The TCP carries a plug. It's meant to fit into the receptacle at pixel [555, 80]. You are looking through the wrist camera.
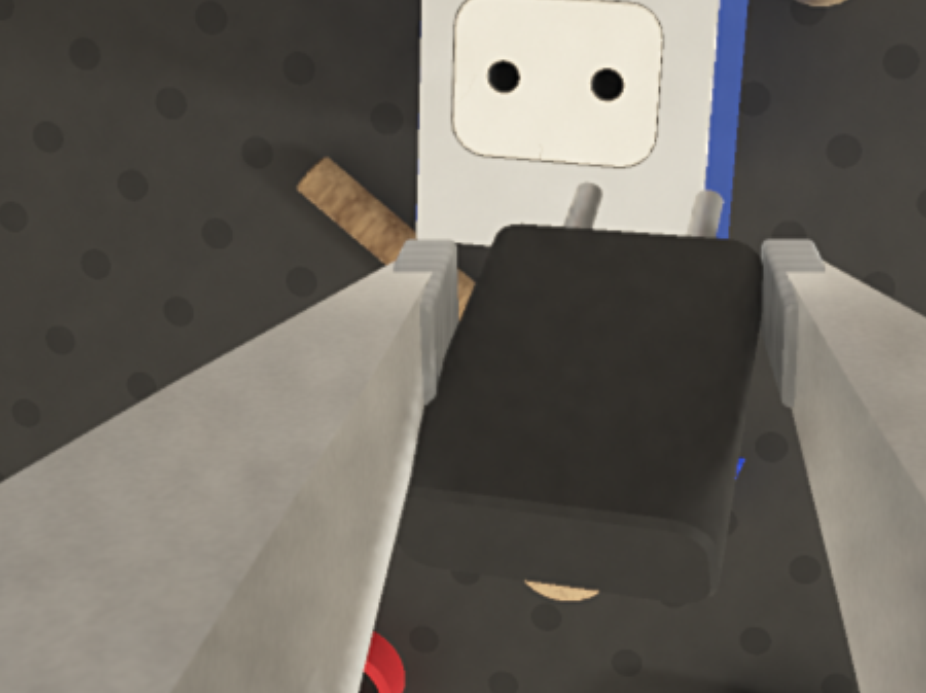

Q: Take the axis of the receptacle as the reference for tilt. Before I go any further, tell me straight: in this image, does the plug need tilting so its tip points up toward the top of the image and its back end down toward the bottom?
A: No

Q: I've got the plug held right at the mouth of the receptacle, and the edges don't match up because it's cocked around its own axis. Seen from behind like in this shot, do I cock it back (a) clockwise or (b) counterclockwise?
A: a

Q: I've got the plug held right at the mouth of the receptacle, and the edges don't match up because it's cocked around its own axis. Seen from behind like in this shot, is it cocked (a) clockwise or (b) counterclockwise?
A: b

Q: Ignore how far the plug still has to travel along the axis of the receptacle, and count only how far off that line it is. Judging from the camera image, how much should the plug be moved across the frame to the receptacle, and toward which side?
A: 20 mm toward the left

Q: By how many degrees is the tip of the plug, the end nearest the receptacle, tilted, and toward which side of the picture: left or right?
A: 6° to the right

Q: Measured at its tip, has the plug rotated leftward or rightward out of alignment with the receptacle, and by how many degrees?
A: Rightward, 6°

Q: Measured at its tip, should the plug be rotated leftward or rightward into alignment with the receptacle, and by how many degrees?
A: Leftward, 6°

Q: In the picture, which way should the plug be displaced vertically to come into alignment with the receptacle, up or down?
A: Up
